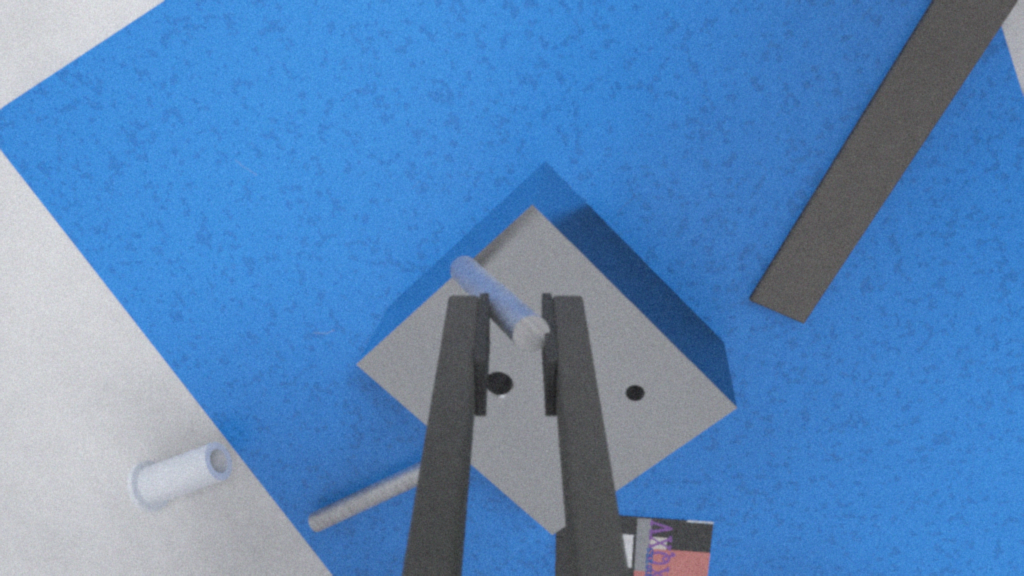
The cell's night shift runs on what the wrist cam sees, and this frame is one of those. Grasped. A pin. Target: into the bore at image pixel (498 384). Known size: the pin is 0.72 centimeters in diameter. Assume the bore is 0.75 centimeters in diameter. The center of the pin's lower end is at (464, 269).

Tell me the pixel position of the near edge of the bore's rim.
(502, 373)
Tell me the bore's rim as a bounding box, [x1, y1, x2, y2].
[485, 373, 511, 396]
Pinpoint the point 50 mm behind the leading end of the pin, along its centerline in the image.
(514, 318)
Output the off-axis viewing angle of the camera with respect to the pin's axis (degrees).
17 degrees
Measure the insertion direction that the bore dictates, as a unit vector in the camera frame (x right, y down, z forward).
[0.12, -0.44, 0.89]
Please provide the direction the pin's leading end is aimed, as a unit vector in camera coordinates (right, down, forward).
[-0.26, -0.22, 0.94]
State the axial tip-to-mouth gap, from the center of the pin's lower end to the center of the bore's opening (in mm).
2 mm
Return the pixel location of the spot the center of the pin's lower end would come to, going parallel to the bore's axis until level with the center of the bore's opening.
(465, 267)
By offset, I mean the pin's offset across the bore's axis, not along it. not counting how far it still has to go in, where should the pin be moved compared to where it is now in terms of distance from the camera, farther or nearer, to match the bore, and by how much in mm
farther, 31 mm
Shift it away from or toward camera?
Away
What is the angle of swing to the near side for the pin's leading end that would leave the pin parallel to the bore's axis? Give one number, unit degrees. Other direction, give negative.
19
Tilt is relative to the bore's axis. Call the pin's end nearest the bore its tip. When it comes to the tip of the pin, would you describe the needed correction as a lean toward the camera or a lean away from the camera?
Toward
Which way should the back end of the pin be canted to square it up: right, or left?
It should be canted left.
